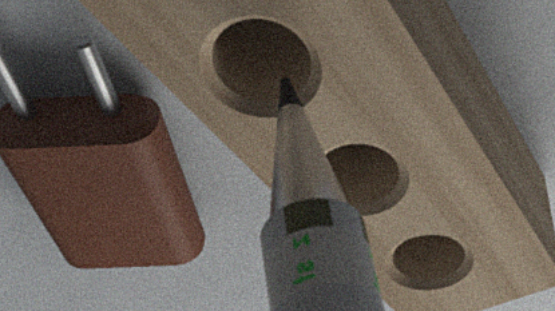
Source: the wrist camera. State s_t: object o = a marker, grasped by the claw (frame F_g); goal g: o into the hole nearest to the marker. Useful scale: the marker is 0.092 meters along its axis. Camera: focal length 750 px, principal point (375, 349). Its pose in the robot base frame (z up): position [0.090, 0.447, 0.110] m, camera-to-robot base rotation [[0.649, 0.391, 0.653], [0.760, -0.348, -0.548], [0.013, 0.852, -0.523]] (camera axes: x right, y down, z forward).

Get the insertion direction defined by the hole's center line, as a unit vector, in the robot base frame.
[0.00, 0.00, -1.00]

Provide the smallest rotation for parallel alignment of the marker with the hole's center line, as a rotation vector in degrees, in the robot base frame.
[7, -7, 0]

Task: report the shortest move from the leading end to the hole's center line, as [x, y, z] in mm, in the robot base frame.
[-4.1, -1.7, 0.0]

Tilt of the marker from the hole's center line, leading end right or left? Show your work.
Leading end at (285, 80)
30 mm back along its center line: (309, 211)
If it were straight, that would be at (275, 211)
The difference has a component of 33.3 px right
At about 6.62 px/mm, that's 33.3 / 6.62 = 5.0 mm
Its tail end leans asin(5.0 / 30) = 10° that way, so its leading end points left
So: left

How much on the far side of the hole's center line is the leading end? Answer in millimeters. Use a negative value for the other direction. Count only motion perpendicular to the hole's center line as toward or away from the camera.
1.3

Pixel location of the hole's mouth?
(261, 70)

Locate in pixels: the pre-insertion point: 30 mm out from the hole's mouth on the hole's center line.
(247, 201)

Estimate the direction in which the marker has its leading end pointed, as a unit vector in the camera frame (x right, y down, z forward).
[-0.18, -0.85, 0.50]

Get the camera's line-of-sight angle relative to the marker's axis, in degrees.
39

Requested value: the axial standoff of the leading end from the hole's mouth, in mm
0.3

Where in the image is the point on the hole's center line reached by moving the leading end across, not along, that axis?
(261, 71)

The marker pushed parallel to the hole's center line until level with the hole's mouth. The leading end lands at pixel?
(285, 79)
